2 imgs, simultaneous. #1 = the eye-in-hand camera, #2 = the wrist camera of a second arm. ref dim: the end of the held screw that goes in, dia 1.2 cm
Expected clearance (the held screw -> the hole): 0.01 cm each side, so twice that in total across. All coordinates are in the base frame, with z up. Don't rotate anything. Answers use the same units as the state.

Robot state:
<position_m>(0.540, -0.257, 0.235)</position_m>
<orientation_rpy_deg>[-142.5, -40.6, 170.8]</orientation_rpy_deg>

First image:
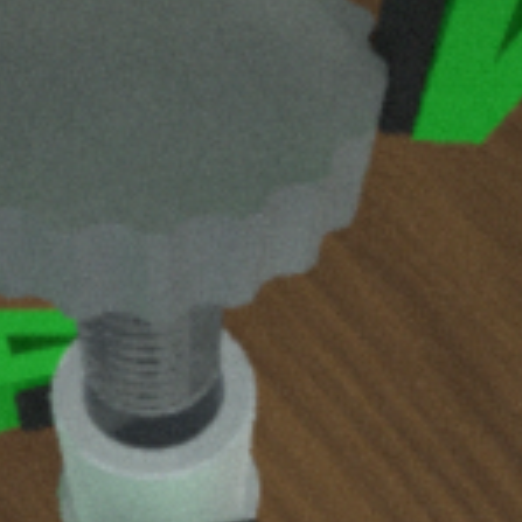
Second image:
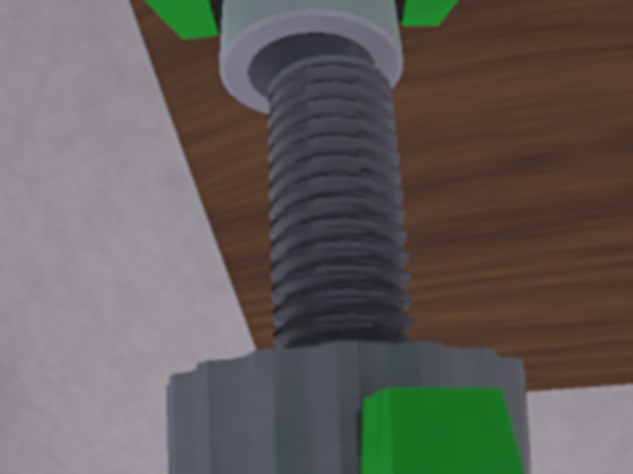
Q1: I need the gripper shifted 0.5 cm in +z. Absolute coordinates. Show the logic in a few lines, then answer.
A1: Now at (0.540, -0.257, 0.235)
Move by (0.000, 0.000, 0.005)
x: 0.540 + 0.000 = 0.540
y: -0.257 + 0.000 = -0.257
z: 0.235 + 0.005 = 0.240
Answer: (0.540, -0.257, 0.240)
